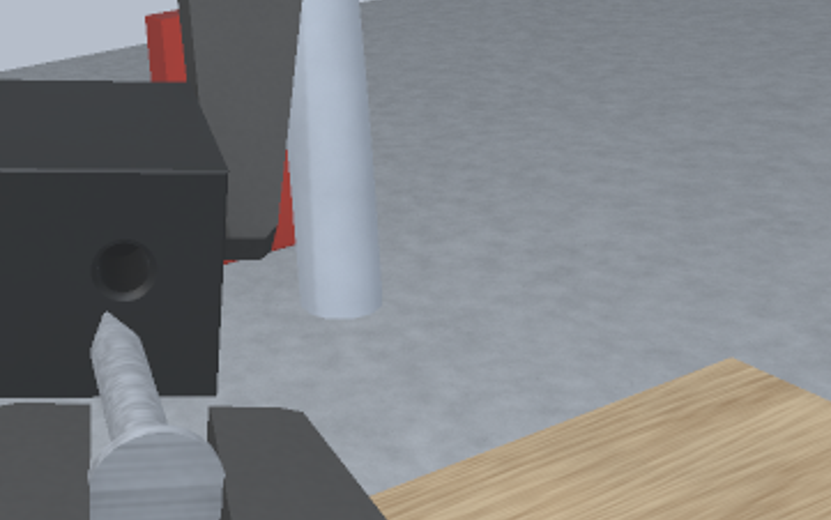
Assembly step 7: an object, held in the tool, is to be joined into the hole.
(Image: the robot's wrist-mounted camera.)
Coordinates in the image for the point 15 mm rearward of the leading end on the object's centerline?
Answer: [131, 404]
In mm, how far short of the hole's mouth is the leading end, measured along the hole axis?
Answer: 8.1 mm
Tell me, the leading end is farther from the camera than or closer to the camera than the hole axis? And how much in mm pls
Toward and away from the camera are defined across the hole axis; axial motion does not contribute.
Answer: 0.4 mm farther
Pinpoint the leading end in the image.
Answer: [106, 315]
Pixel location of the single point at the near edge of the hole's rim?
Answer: [121, 246]
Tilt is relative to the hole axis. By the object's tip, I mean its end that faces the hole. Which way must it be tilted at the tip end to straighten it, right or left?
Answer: right
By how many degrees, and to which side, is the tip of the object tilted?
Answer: 5° to the left
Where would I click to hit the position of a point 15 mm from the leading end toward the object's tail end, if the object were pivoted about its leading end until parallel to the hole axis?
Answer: [116, 405]
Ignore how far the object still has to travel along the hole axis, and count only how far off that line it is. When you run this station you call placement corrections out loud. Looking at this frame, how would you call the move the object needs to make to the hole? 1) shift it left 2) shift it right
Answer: 2
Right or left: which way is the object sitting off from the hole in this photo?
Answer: left
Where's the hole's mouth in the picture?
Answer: [124, 270]
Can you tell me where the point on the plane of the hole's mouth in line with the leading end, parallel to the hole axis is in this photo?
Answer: [102, 276]
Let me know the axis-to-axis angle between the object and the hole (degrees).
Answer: 5
